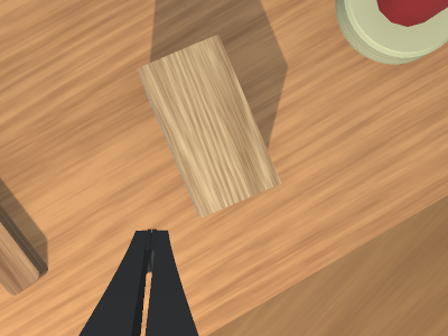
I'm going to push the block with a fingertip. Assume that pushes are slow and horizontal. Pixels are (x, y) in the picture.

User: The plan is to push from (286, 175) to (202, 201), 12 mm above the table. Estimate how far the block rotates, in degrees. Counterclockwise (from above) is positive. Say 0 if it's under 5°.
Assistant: -39
